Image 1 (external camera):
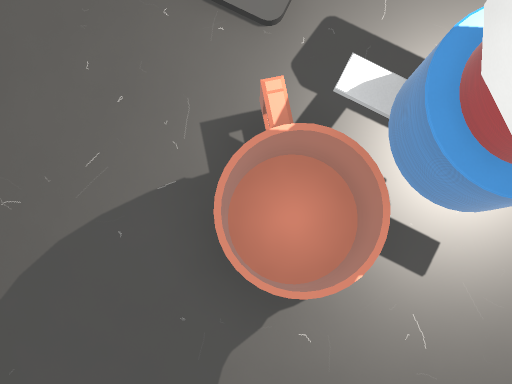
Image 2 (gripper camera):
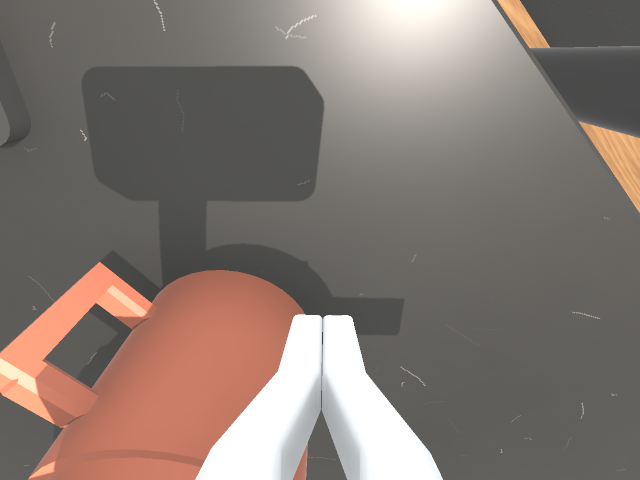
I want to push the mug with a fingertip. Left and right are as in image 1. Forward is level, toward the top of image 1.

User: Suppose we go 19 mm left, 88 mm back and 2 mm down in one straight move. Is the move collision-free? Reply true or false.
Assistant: true
